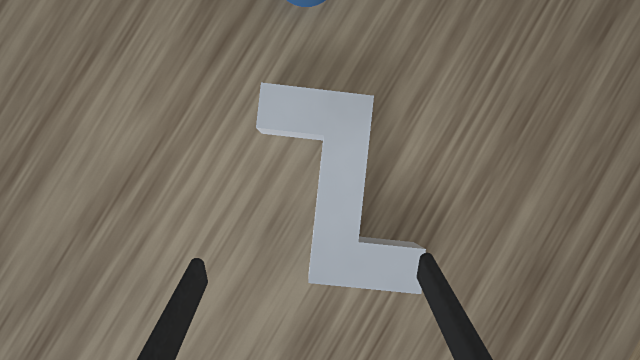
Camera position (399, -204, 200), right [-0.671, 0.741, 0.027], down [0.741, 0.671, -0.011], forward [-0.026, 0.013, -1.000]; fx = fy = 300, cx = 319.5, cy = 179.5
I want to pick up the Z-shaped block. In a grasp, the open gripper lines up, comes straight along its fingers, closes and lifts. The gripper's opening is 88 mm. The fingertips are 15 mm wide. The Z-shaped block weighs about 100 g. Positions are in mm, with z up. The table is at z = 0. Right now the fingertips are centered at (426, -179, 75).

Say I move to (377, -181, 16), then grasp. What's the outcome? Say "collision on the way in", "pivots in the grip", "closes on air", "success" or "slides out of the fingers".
success
